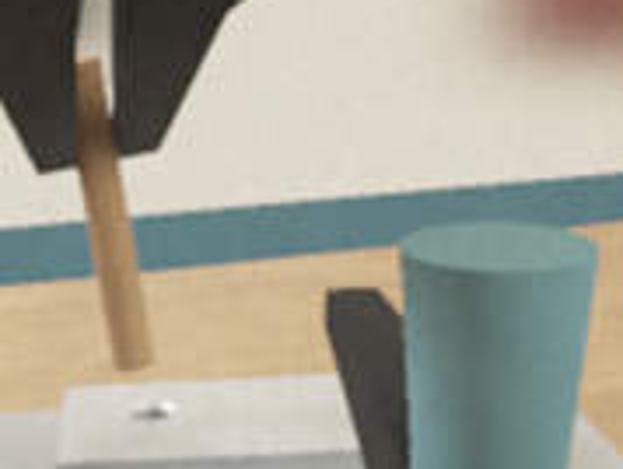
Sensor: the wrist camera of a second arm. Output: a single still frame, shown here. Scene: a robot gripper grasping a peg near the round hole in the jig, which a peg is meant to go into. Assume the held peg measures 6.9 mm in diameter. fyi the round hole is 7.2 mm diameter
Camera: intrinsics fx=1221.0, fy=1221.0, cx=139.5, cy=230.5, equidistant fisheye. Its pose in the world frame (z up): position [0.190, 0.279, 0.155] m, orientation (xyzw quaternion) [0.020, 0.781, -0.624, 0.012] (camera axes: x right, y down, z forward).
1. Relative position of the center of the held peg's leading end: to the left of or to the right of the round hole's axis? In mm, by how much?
Left, 2.5 mm

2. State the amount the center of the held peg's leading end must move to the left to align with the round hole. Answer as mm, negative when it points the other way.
-2.5

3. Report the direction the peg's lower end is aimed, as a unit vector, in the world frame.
[-0.13, -0.01, -0.99]

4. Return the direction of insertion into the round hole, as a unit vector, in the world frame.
[0.00, 0.00, -1.00]

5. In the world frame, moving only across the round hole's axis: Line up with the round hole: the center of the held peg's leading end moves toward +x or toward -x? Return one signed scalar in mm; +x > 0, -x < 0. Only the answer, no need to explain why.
-2.5

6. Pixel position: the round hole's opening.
(151, 411)

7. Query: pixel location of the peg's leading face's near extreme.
(134, 371)

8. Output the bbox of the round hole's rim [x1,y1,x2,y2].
[130, 404, 172, 419]

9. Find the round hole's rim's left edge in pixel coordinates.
(130, 412)

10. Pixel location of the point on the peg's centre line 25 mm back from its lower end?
(108, 220)

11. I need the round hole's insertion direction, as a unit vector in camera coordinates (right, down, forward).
[0.04, 0.97, 0.22]

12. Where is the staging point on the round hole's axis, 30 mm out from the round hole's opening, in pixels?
(144, 239)

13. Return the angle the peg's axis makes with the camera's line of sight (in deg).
70 deg

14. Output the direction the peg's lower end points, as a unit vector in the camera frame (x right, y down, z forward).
[0.17, 0.96, 0.23]

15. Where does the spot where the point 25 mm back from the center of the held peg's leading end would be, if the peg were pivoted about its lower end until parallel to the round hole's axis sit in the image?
(127, 218)
